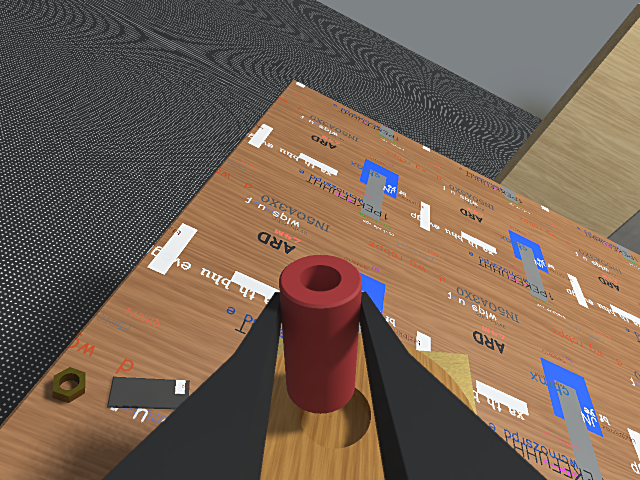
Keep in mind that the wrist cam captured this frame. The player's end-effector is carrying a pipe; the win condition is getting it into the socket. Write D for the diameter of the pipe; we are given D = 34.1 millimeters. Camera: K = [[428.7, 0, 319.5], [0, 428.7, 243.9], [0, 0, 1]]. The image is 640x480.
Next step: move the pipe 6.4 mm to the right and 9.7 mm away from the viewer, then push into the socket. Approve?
Not yet. That move goes the wrong way. Tilt the pipe's rear end 3° to the left and 4° toward the viewer, pivoting on its tip. Shift the pipe 6.4 mm to the right and 9.7 mm toward the viewer. Then push it straight in.
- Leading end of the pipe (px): [320, 383]
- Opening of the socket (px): [335, 413]
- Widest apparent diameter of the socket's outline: 71 px
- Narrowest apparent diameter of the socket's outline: 66 px
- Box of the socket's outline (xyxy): [299, 381, 370, 448]
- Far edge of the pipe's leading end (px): [319, 356]
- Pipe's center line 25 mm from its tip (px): [320, 348]
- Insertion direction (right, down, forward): [0.04, 0.78, 0.62]
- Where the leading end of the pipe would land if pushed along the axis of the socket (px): [321, 396]
